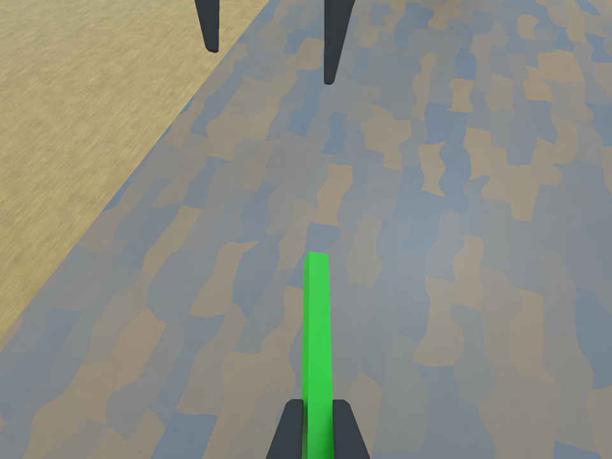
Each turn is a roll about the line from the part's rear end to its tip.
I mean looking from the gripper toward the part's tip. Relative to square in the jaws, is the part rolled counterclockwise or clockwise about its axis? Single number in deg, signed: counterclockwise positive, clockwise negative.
-17.3

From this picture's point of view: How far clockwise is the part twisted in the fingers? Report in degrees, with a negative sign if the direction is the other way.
17.3

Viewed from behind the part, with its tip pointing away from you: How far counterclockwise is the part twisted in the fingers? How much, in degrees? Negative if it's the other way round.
-17.3

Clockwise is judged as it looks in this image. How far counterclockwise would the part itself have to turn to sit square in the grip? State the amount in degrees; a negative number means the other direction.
17.3
